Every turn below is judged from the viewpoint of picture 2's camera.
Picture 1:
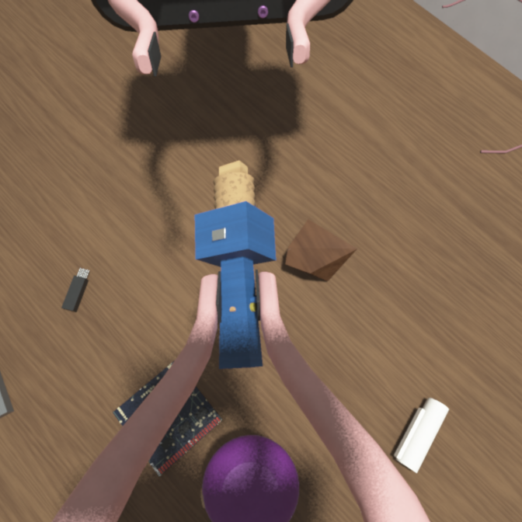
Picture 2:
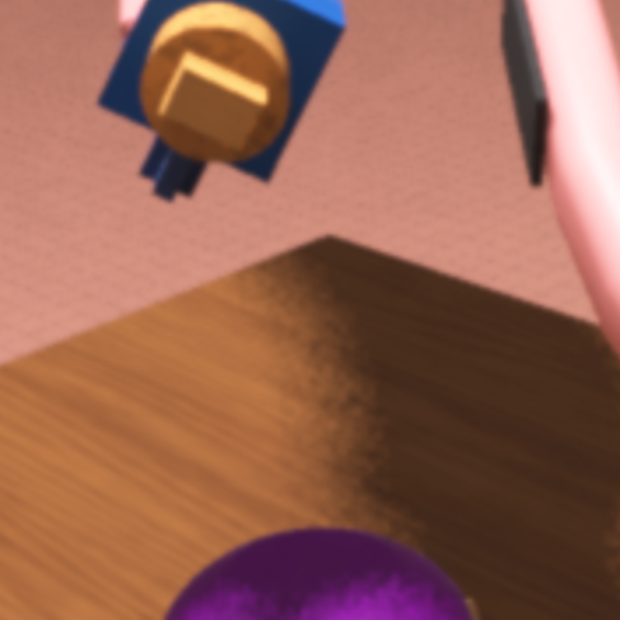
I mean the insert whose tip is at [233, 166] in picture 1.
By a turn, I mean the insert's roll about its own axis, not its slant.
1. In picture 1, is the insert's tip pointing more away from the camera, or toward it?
Away

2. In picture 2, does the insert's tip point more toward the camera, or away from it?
Toward

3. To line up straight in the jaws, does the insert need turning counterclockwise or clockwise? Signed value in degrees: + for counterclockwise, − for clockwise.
29.3

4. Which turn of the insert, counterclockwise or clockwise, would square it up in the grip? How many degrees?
Counterclockwise, 29.3 deg
